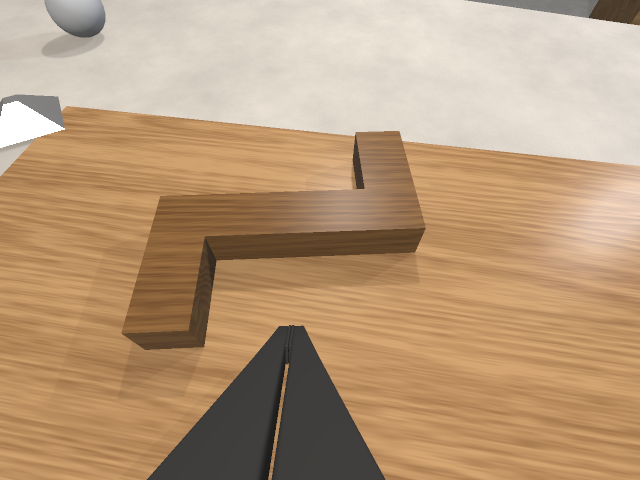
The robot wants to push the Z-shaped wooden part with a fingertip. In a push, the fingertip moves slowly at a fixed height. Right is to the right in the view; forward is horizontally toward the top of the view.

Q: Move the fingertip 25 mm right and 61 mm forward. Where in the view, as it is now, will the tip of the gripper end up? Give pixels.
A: (348, 211)

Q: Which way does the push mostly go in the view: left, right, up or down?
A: up

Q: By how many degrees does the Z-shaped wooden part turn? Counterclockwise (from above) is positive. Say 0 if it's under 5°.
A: 13
